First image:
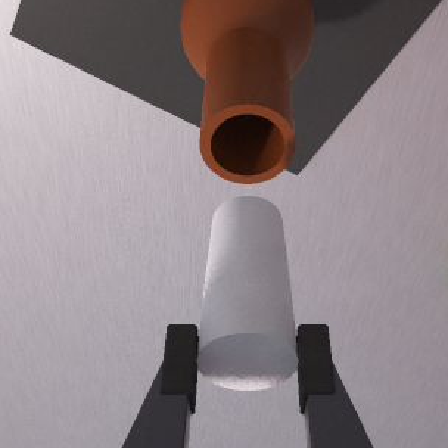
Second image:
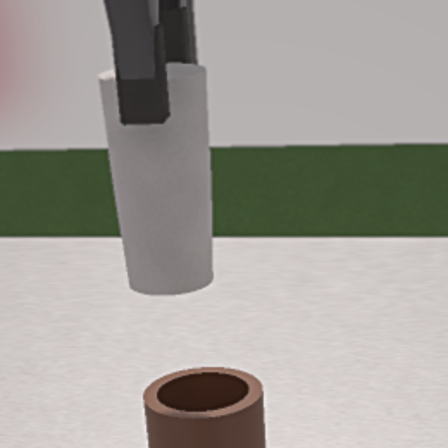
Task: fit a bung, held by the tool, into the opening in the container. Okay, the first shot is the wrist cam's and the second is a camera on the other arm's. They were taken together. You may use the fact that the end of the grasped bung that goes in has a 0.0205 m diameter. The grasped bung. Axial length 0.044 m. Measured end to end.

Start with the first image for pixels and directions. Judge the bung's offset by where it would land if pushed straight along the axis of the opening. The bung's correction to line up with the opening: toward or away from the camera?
Toward
